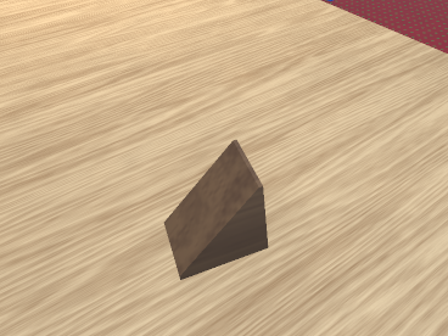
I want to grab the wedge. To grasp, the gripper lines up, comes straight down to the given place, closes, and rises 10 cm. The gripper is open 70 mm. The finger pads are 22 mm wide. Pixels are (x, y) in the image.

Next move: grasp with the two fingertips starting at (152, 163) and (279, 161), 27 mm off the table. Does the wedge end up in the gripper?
No
